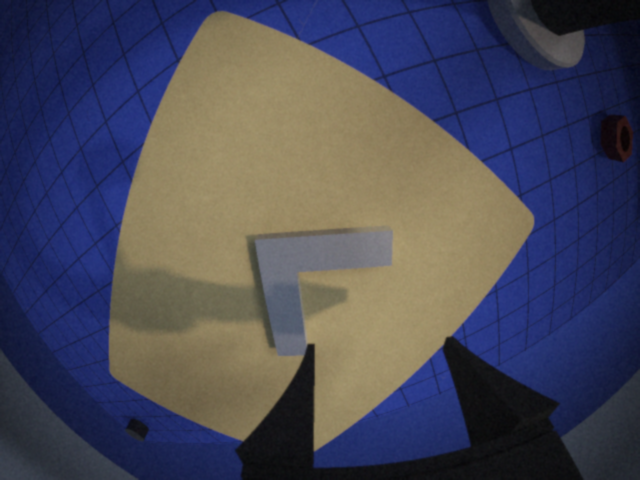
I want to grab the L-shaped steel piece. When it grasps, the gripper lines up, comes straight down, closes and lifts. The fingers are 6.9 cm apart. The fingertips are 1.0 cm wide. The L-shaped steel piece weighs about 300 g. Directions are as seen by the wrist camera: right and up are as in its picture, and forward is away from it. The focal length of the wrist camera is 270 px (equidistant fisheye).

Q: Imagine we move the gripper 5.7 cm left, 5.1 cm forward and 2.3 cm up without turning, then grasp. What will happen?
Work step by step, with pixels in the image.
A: Open fingertips: [233, 286] and [334, 288]
Their height above the table: 0.6 cm
Way in: clear.
The fingers overlap it by 0.5 cm from their tips.
Width at the pads: 2.3 cm
Once gripped, the pads press on it head-on.
Weight: about 300 g
Center of mass: [305, 282], 1.6 cm horizontally from the middle of where it's gripped
The pads can hold that.
Answer: It's held firmly, and lifts cleanly.

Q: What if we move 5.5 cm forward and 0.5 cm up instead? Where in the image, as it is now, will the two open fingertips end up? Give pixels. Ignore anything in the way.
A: [316, 311] and [412, 309]

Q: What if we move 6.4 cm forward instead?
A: [316, 315] and [408, 313]

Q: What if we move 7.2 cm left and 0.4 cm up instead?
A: [181, 333] and [308, 342]

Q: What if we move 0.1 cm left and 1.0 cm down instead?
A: [313, 366] and [441, 358]

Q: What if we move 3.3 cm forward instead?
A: [316, 328] and [422, 324]

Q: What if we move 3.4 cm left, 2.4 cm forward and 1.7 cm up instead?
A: [257, 304] and [376, 305]

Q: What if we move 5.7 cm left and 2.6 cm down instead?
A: [213, 385] and [338, 393]

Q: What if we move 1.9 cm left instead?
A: [277, 348] and [411, 346]
